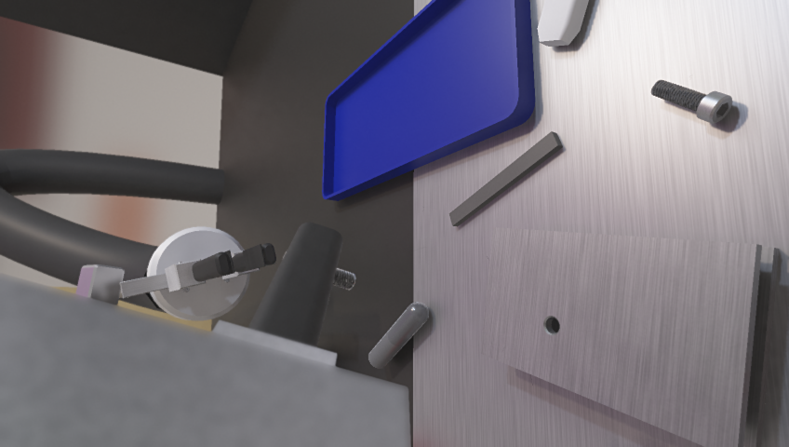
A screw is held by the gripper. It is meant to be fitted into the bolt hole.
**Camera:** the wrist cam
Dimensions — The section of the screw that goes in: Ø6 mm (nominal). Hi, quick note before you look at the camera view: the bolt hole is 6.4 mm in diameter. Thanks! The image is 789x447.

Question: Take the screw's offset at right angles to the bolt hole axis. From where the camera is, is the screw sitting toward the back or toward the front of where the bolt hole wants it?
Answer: back
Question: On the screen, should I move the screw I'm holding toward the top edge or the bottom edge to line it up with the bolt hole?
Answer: bottom
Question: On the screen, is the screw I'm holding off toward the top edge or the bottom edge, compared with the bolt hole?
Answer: top
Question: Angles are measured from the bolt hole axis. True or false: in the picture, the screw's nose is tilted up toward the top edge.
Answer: False
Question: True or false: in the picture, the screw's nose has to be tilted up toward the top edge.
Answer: True
